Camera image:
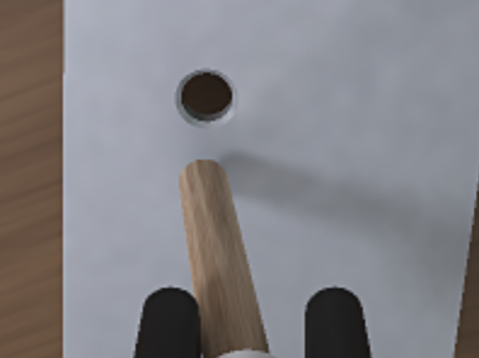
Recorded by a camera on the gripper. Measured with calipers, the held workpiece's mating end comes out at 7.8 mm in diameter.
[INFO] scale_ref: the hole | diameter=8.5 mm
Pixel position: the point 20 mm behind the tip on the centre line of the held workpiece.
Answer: (214, 239)
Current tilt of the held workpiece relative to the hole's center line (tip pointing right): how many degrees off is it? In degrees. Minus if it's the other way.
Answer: -7
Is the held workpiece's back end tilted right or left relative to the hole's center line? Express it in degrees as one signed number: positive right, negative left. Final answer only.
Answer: 7
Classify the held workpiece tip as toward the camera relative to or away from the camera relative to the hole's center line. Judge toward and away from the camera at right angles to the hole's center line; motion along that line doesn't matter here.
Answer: Away
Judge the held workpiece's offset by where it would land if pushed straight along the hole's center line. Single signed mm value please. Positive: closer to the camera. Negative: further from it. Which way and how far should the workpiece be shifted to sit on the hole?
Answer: 11.2
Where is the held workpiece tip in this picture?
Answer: (203, 181)
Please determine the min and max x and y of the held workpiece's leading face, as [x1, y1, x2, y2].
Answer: [178, 159, 227, 204]
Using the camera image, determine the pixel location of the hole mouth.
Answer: (206, 99)
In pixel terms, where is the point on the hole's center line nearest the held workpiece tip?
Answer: (204, 115)
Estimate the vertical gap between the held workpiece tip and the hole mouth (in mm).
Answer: 7.5 mm
